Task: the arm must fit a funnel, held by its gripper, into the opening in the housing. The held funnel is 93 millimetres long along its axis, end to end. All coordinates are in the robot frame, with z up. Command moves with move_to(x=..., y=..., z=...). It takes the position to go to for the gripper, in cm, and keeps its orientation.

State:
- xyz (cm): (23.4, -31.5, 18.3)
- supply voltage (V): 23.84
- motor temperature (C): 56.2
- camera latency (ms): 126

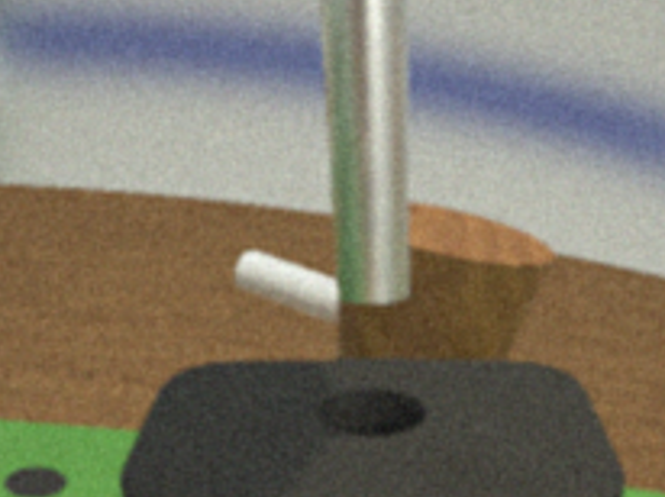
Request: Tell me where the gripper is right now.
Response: (23.4, -31.5, 18.3)
